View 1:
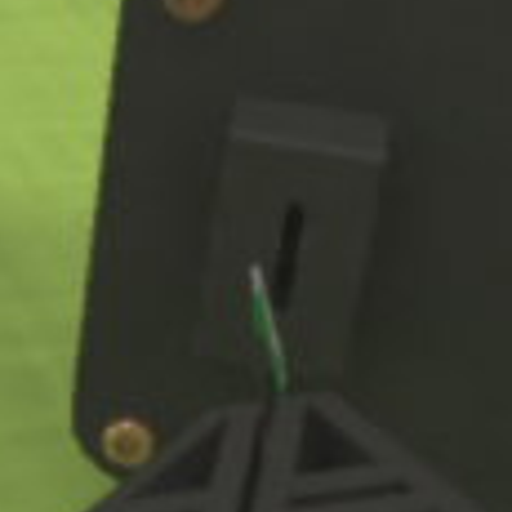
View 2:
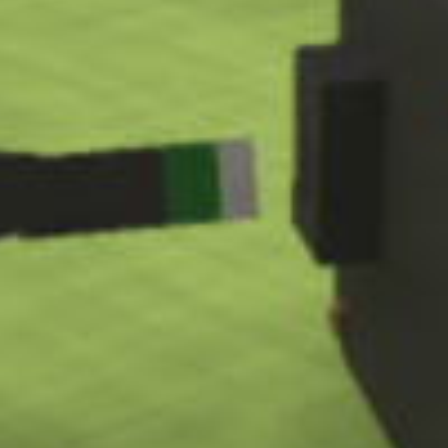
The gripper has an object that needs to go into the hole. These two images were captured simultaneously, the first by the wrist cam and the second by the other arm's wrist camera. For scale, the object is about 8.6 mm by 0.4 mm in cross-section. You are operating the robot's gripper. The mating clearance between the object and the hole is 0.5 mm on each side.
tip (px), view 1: (267, 315)
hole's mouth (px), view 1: (287, 260)
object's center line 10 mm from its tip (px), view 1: (272, 383)
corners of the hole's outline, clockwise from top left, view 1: (287, 204), (307, 207), (287, 315), (268, 311)
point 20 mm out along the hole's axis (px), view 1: (271, 401)
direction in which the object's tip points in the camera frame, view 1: [0.00, -0.45, 0.89]
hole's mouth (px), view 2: (304, 157)
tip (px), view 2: (255, 177)
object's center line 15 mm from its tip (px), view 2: (118, 190)
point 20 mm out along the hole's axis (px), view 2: (116, 174)
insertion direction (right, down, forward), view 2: [0.99, -0.10, 0.09]
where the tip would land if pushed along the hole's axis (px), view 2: (302, 173)
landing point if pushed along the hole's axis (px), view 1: (271, 282)
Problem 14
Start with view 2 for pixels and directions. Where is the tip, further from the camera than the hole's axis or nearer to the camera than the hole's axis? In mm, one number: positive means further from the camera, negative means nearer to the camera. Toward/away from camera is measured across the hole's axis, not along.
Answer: 1.6
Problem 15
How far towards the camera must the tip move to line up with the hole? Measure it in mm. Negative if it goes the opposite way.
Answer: 1.6
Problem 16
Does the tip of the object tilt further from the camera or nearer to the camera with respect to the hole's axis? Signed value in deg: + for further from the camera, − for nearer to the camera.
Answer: 5.7
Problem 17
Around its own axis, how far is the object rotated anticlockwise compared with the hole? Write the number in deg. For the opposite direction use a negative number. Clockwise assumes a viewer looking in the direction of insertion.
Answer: 21.7
